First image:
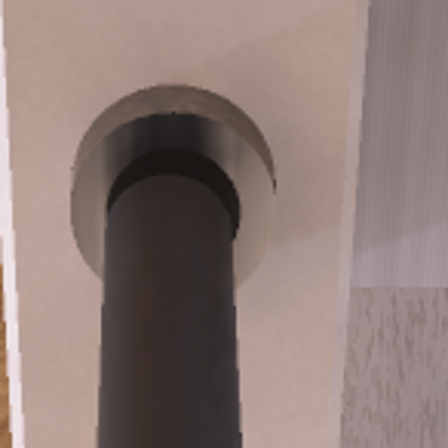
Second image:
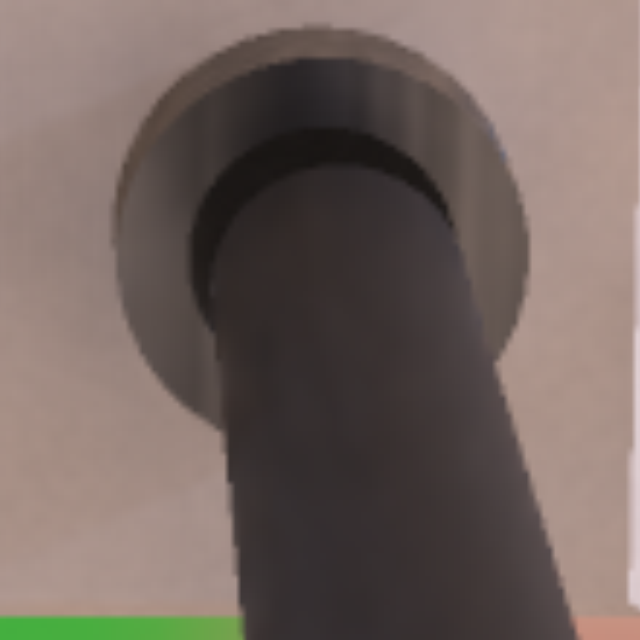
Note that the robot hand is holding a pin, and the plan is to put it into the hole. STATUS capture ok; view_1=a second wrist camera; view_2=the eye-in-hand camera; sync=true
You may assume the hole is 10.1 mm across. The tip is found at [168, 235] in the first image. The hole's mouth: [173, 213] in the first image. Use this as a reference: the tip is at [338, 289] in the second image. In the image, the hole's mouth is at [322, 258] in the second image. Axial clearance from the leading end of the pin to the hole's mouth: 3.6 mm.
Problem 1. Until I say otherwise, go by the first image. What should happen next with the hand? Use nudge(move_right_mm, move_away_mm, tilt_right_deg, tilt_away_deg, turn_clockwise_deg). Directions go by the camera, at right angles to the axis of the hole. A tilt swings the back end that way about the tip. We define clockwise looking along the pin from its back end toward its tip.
nudge(0.4, 0.1, 0, 0, 0)
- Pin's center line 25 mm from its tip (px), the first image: [169, 419]
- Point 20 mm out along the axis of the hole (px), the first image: [172, 352]
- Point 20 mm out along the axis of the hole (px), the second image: [361, 439]
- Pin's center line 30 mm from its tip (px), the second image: [399, 597]
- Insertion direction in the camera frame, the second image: [0.00, -0.16, 0.99]
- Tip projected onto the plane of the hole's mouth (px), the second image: [332, 260]
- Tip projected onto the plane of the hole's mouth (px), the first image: [168, 212]

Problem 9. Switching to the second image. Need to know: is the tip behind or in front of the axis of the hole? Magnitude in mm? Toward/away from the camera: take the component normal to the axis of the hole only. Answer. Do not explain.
Behind, 0.2 mm
